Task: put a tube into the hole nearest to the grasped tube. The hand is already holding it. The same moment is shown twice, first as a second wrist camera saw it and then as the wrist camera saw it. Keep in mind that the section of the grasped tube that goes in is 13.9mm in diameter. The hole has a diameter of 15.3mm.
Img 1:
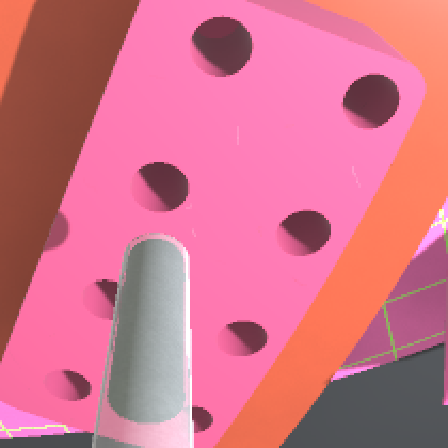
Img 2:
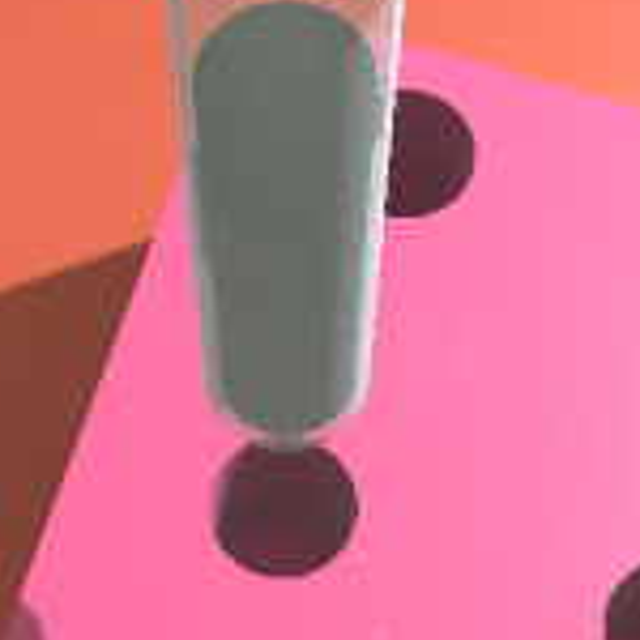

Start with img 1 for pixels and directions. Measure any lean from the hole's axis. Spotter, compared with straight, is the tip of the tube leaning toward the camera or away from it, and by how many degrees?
Away from the camera, 4°

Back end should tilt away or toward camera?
away

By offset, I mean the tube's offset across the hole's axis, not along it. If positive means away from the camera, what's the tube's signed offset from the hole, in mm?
-0.7 mm
